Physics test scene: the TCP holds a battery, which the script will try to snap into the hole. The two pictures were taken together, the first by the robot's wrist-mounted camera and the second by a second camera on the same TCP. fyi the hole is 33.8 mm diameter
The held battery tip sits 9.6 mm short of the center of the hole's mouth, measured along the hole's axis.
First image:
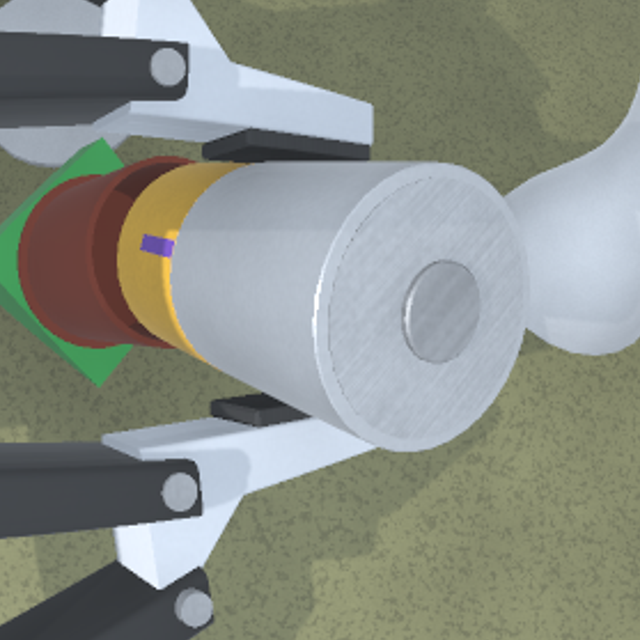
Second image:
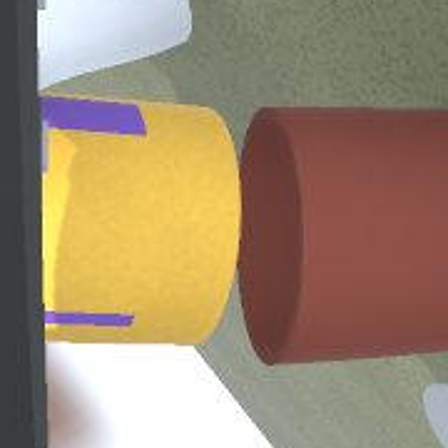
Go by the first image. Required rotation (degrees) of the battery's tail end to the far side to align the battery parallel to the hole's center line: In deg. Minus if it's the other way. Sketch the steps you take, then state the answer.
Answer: Tip at (202, 256)
50 mm back along its center line: (376, 297)
If it were straight, that would be at (403, 236)
The difference has a component of 28.2 px to the near side
At about 5.69 px/mm, that's 28.2 / 5.69 = 5.0 mm
Its tail end leans asin(5.0 / 50) = 6° that way, so its tip points to the far side
Answer: 6

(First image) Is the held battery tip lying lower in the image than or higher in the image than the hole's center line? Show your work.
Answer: Tip at (202, 256), hole at (173, 251)
Gap along the axis ≈ 9.6 mm
Pushed straight in, it lands at (178, 258)
Its miss has a component of 7.4 px toward the bottom of the picture
Scale that way ≈ 5.33 px/mm
Offset = 7.4 / 5.33 = 1.4 mm
Answer: lower

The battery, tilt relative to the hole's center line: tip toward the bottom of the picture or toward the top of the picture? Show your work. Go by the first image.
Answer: Tip at (202, 256)
50 mm back along its center line: (376, 297)
If it were straight, that would be at (403, 236)
The difference has a component of 56.1 px toward the bottom of the picture
At about 8.04 px/mm, that's 56.1 / 8.04 = 7.0 mm
Its tail end leans asin(7.0 / 50) = 8° that way, so its tip points toward the top of the picture
Answer: up
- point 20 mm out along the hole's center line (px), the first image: (229, 245)
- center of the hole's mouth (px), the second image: (264, 236)
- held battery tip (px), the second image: (197, 226)
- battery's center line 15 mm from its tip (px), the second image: (91, 219)
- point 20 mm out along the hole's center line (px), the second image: (122, 238)
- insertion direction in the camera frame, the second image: [1.00, -0.01, 0.02]
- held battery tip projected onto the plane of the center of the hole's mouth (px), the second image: (263, 224)

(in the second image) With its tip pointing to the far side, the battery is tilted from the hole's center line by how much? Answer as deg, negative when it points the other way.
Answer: 9

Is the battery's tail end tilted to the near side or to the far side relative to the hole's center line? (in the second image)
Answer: near side

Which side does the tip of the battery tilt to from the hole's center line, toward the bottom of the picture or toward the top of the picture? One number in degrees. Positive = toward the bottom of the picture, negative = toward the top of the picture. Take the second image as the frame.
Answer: 4
